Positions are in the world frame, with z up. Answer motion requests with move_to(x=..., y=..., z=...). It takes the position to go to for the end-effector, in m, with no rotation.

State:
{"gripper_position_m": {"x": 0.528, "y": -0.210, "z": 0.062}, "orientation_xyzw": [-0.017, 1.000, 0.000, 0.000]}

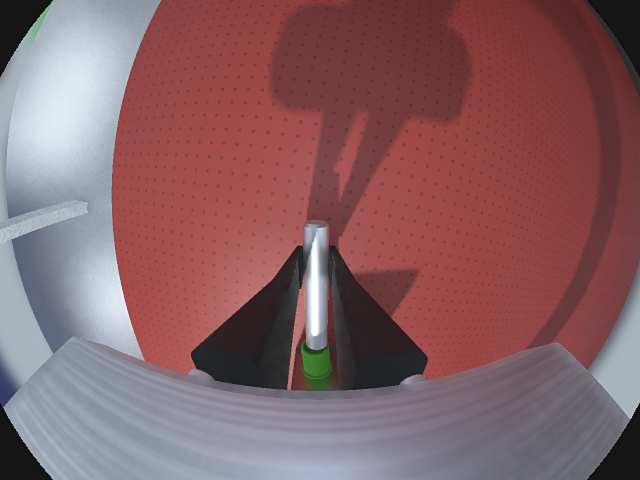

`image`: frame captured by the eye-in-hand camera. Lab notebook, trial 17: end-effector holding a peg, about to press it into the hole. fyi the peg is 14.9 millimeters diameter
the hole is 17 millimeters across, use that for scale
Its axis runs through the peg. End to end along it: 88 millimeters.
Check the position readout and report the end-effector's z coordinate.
0.062
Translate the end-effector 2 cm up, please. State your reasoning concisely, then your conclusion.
Now at {"x": 0.528, "y": -0.210, "z": 0.062}
Move by {"x": 0.000, "y": 0.000, "z": 0.020}
x: 0.528 + 0.000 = 0.528
y: -0.210 + 0.000 = -0.210
z: 0.062 + 0.020 = 0.082
So: move_to(x=0.528, y=-0.210, z=0.082)
